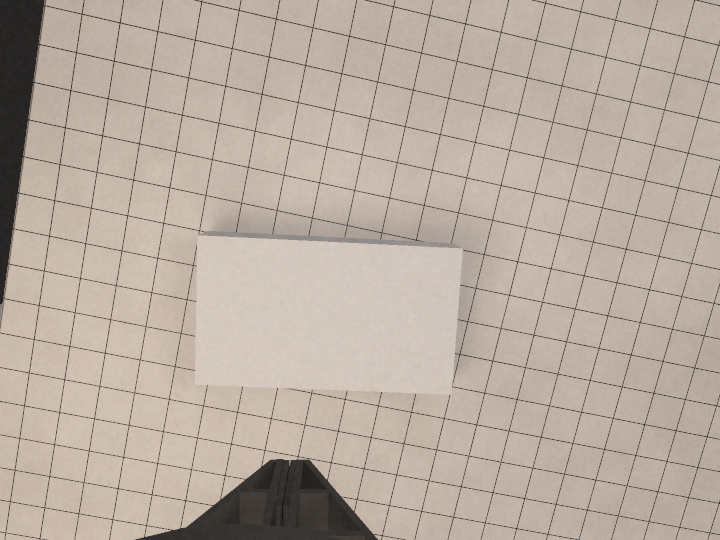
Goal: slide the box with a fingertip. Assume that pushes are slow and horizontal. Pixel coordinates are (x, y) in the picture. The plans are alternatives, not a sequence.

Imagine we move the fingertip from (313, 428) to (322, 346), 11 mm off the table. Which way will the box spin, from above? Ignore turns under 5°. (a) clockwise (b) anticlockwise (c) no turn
c

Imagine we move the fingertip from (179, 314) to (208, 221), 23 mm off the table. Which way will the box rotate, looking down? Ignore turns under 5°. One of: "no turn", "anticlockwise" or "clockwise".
clockwise

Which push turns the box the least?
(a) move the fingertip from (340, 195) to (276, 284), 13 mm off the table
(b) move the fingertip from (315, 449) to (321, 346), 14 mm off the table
(b)

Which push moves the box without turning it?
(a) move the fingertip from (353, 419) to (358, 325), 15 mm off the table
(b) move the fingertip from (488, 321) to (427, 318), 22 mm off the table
(b)

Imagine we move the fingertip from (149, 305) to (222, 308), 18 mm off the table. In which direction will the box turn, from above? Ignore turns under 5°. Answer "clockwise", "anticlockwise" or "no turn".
no turn

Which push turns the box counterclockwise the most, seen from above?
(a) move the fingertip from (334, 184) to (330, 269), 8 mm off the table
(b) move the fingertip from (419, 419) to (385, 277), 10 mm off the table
(b)

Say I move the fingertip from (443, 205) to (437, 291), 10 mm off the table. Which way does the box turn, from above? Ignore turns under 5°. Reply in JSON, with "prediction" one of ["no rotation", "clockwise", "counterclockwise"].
{"prediction": "clockwise"}

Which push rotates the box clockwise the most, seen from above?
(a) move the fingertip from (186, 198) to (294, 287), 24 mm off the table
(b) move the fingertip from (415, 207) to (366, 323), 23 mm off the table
(b)

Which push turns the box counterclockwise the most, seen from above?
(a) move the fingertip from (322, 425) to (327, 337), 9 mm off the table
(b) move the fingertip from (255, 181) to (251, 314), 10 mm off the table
(b)
